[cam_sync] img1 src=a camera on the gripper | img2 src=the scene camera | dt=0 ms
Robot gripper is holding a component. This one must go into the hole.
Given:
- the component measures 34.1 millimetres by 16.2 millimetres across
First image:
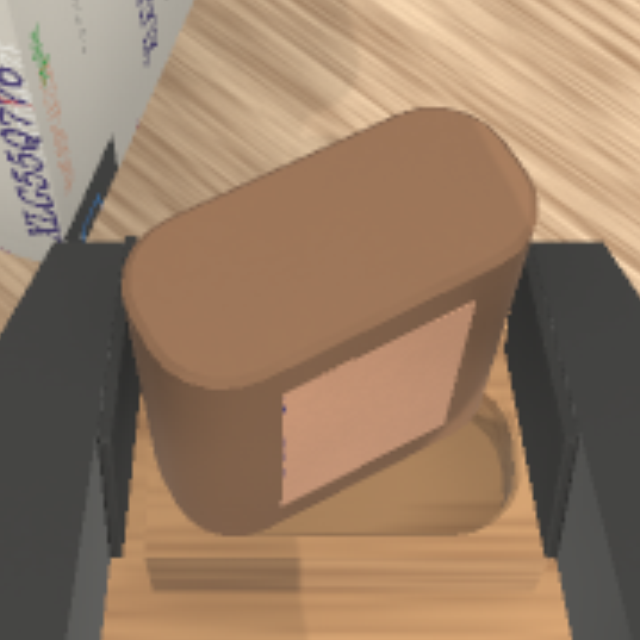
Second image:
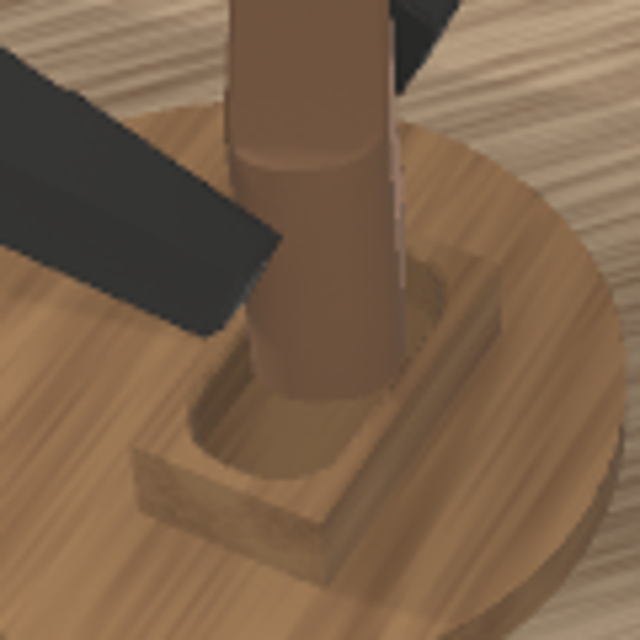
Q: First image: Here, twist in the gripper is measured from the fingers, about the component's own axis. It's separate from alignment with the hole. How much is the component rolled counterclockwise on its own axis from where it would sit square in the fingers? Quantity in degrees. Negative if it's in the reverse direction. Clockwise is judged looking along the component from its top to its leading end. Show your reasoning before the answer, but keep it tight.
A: Across its leading end, its midline runs from [175, 489] to [459, 347]
Square in the fingers, that would run from [158, 416] to [483, 416]
So it's rolled about 28° counterclockwise
Answer: 28
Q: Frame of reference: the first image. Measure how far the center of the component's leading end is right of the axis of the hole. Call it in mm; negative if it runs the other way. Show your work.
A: Leading end at [320, 416], hole at [344, 451]
Gap along the axis ≈ 8.1 mm
Pushed straight in, it lands at [318, 449]
Its miss has a component of 26.2 px left
Scale that way ≈ 9.48 px/mm
Offset = 26.2 / 9.48 = 2.8 mm
Answer: -2.8
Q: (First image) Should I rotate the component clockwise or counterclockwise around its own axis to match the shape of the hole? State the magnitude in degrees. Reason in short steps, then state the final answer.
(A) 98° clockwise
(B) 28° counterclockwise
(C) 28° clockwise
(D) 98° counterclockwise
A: Across its leading end, its midline runs from [175, 489] to [459, 347]
Matched to the hole, that would run from [158, 416] to [483, 416]
So it's rolled about 28° counterclockwise
Answer: C
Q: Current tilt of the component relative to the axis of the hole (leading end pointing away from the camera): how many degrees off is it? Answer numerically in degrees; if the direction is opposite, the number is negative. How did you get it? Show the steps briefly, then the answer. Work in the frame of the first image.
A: If it were straight, the component would be seen about 25° from end-on
It's seen about 24° from end-on
Its top leans 25 - 24 = 1° towards the camera, so its leading end points away from the camera
Answer: 1
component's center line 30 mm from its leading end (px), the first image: [331, 269]
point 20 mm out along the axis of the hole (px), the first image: [354, 364]
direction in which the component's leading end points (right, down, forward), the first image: [0.00, 0.44, 0.90]
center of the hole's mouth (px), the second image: [319, 352]
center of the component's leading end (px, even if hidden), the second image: [329, 286]
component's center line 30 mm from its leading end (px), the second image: [310, 84]
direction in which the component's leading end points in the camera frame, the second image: [0.07, 0.71, 0.70]
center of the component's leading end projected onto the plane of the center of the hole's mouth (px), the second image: [333, 336]
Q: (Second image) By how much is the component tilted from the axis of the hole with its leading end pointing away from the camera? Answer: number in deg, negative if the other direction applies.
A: -1
